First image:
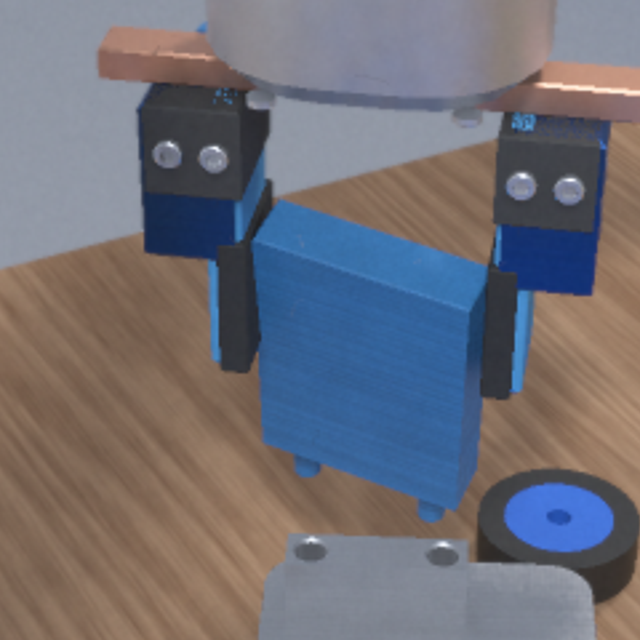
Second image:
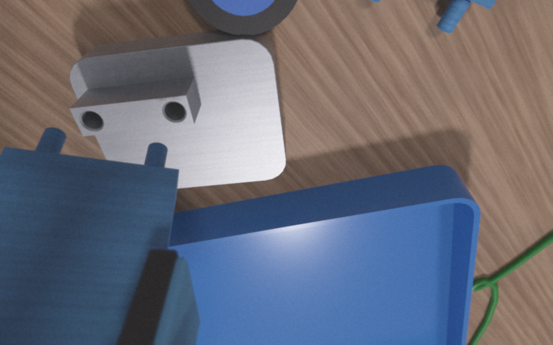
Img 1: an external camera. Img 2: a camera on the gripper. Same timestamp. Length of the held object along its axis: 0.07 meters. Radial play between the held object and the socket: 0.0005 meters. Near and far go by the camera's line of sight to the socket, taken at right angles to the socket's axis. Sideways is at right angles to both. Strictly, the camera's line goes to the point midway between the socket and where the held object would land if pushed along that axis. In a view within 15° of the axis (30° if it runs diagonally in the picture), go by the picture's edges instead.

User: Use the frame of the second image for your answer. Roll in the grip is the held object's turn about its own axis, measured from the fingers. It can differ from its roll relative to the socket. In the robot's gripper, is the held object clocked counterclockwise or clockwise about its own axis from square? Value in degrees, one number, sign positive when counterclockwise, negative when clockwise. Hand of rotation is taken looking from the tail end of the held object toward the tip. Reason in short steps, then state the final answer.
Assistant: Across its tip, its midline runs from (45, 131) to (167, 148)
Square in the fingers, that would run from (50, 141) to (166, 138)
So it's rolled about 15° clockwise
Final answer: -15

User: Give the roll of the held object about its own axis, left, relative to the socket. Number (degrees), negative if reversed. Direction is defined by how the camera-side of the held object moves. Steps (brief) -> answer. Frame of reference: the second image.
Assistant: Across its tip, its midline runs from (45, 131) to (167, 148)
Matched to the socket, that would run from (53, 146) to (164, 134)
So it's rolled about 21° right
Final answer: -21

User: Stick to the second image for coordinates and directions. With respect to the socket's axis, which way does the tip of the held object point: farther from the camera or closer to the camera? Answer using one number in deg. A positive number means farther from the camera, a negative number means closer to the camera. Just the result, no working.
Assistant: -11
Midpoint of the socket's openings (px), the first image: (376, 552)
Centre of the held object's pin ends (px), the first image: (368, 490)
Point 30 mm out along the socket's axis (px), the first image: (379, 435)
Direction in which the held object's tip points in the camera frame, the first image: [0.00, 0.62, 0.79]
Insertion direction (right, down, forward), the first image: [-0.01, 0.81, 0.59]
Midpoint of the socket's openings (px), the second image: (132, 116)
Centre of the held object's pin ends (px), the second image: (108, 140)
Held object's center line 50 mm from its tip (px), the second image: (51, 319)
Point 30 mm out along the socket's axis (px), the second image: (97, 172)
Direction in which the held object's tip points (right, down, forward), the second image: [-0.03, -0.79, 0.61]
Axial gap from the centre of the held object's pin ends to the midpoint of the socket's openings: 15.4 mm
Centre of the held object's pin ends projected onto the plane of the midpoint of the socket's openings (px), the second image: (125, 114)
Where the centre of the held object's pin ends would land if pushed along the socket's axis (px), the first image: (367, 549)
